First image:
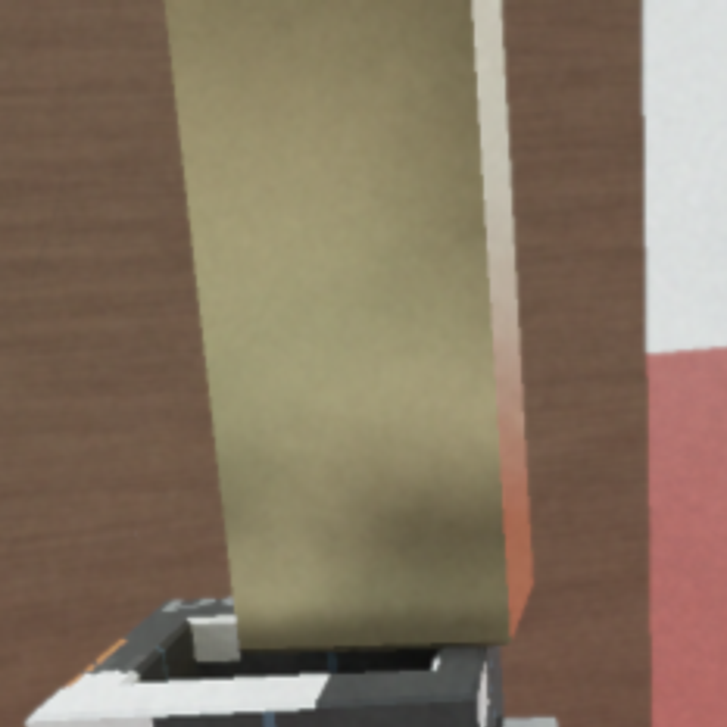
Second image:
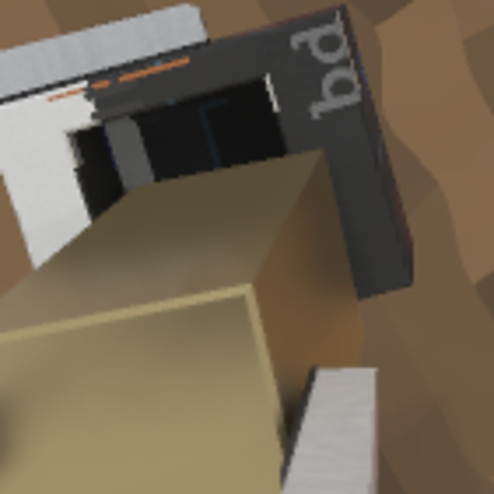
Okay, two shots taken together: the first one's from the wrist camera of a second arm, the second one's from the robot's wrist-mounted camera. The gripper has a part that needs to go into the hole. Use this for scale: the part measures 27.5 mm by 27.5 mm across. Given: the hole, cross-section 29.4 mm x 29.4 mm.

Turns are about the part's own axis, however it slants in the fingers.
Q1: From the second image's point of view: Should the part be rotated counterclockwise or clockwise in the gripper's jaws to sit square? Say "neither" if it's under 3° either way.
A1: clockwise
